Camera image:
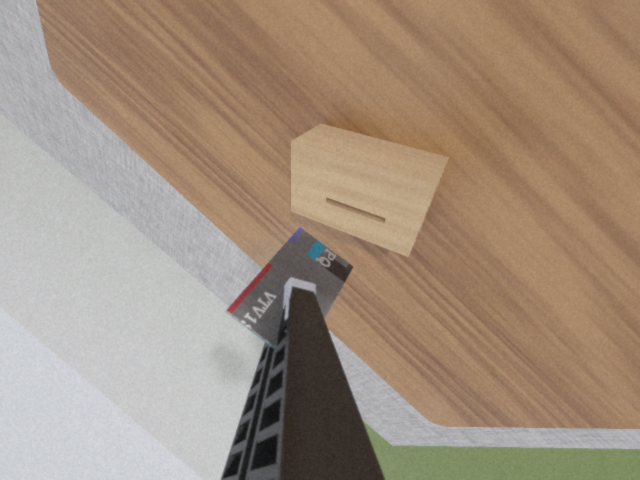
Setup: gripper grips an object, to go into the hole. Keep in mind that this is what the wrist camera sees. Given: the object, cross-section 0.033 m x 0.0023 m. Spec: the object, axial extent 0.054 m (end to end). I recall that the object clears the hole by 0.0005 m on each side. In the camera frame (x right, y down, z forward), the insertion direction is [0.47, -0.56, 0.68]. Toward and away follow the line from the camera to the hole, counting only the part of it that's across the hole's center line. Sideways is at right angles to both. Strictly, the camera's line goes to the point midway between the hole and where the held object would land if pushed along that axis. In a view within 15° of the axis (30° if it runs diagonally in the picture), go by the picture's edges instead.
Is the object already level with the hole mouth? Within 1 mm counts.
no
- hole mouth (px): (354, 210)
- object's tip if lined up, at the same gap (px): (334, 235)
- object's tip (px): (325, 247)
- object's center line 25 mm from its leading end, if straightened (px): (299, 280)
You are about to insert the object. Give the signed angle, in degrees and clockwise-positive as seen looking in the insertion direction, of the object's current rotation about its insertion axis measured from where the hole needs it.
+22.3°
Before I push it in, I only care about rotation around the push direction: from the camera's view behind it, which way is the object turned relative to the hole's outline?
Clockwise
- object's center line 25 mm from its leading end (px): (301, 282)
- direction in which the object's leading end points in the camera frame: [0.45, -0.59, 0.67]
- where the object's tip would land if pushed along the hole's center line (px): (346, 222)
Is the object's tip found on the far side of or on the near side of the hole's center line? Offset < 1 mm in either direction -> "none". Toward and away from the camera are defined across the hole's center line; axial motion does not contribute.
far side
